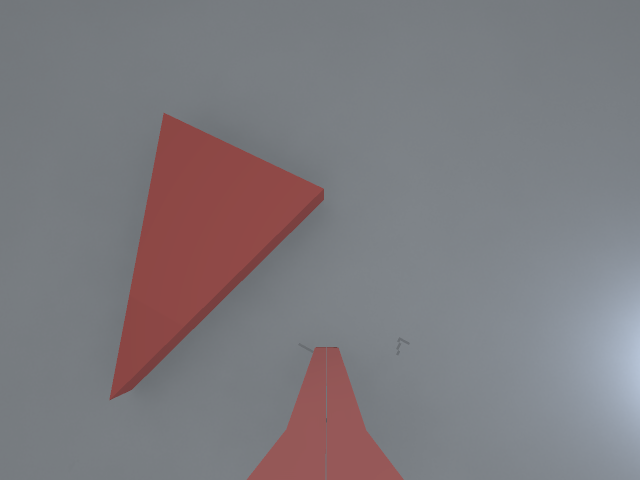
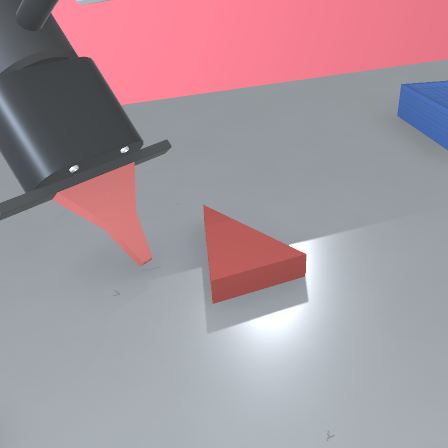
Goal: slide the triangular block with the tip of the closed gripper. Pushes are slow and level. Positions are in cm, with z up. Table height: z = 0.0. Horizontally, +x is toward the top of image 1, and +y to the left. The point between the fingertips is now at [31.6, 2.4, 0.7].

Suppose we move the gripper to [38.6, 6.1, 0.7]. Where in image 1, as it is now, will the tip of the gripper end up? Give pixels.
[210, 130]

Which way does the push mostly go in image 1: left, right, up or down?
up

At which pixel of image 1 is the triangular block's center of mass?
[206, 233]

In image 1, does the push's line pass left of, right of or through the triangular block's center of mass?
Right of it

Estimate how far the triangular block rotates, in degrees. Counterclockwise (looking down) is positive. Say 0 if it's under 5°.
50

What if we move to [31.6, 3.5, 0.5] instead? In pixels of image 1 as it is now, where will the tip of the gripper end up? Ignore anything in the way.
[291, 351]

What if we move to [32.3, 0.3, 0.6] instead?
[395, 327]

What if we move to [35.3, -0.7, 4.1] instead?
[456, 209]
